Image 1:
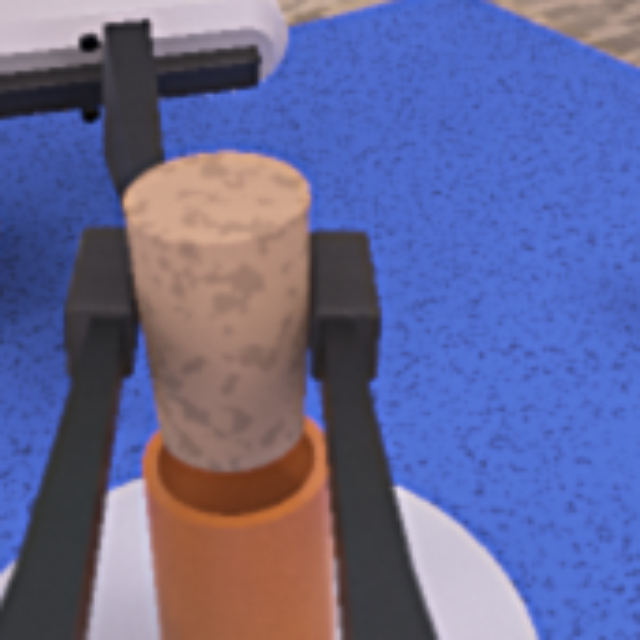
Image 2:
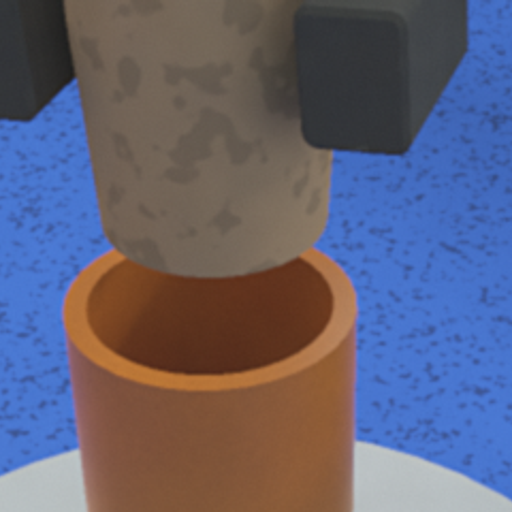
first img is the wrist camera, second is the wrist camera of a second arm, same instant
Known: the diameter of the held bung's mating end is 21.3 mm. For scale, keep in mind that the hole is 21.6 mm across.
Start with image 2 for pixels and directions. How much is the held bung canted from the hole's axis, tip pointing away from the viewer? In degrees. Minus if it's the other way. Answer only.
0

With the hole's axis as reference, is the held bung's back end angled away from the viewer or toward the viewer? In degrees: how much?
0°

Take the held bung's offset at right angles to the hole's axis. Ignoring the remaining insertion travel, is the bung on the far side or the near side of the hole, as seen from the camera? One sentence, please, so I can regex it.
It is on the far side.

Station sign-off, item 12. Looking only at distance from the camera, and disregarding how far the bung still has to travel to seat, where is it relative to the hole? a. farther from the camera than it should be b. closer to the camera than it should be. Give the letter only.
a
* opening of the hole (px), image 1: (236, 457)
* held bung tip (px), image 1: (232, 420)
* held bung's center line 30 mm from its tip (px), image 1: (218, 223)
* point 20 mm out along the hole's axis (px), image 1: (228, 335)
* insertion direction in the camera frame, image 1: [0.04, 0.92, 0.39]
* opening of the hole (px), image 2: (210, 302)
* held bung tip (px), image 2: (214, 215)
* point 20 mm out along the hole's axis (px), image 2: (199, 91)
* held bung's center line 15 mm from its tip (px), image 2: (206, 49)
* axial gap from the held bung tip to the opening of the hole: 7.7 mm
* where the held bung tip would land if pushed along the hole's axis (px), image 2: (218, 292)
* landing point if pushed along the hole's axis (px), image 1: (235, 466)
